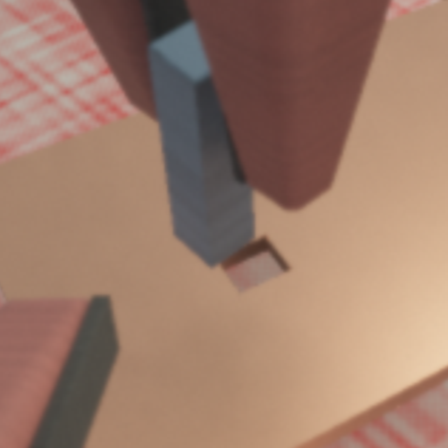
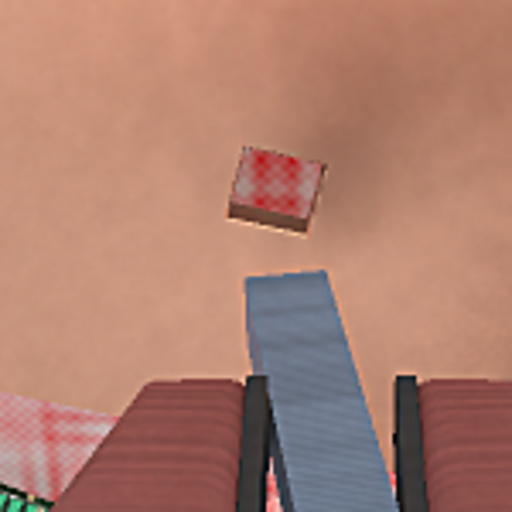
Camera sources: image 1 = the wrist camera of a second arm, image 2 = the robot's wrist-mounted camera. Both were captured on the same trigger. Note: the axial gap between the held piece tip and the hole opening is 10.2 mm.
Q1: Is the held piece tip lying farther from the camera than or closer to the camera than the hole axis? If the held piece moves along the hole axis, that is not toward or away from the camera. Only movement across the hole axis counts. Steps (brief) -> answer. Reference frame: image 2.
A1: Image 2: tip at [285, 305], hole at [276, 192]
Image 1: tip at [214, 237], hole at [253, 263]
Let g be the gap along the axis, d the offset away from image 2's camera, and s the offset to the right in image 2
s ≈ 1.5 mm
In image 2 it looks 9.9 mm out along the axis: 0.48 g + 0.88 d - 0.01 s = 9.9
In image 1 it looks 4.0 mm out along the axis: 0.69 g - 0.37 d - 0.63 s = 4.0
Solving: g = 10.2 mm, d = 5.7 mm
Answer: farther
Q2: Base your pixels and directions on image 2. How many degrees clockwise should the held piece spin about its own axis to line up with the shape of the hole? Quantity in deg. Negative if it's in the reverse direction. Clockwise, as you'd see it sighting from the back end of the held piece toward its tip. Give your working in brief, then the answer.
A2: Across its tip, its midline runs from [245, 309] to [325, 301]
Matched to the hole, that would run from [246, 300] to [324, 309]
So it's rolled about 14° counterclockwise
Answer: 14
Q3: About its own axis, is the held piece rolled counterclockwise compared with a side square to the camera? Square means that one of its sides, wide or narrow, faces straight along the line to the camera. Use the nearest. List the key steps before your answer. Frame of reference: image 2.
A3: Across its tip, its midline runs from [245, 309] to [325, 301]
Square to the camera, that would run from [246, 315] to [324, 295]
So it's rolled about 10° clockwise
Answer: no
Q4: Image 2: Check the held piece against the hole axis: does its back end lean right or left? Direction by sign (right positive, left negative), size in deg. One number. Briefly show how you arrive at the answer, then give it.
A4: Tip at [285, 305]
20 mm back along its center line: [322, 453]
If it were straight, that would be at [278, 449]
The difference has a component of 44.9 px right
At about 13.02 px/mm, that's 44.9 / 13.02 = 3.4 mm
Its back end leans asin(3.4 / 20) = 10° that way, so its tip points left
Answer: 10
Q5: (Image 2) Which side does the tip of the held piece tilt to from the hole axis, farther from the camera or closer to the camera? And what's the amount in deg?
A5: closer, 1°
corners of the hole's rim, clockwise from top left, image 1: [215, 257], [265, 235], [291, 268], [240, 292]
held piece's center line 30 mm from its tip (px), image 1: [200, 70]
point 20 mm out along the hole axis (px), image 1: [234, 153]
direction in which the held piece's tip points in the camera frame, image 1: [-0.13, 0.60, 0.79]
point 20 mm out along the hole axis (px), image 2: [267, 312]
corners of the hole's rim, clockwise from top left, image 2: [245, 147], [326, 166], [306, 235], [227, 218]
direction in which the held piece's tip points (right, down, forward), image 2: [-0.20, -0.56, 0.80]
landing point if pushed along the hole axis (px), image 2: [288, 246]
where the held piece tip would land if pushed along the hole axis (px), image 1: [225, 290]
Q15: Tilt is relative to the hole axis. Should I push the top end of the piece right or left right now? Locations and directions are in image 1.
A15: Left
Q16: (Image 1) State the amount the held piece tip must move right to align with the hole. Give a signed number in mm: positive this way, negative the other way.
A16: 4.3
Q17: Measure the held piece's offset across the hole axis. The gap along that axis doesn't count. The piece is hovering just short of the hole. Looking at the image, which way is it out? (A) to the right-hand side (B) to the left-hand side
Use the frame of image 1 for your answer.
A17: B
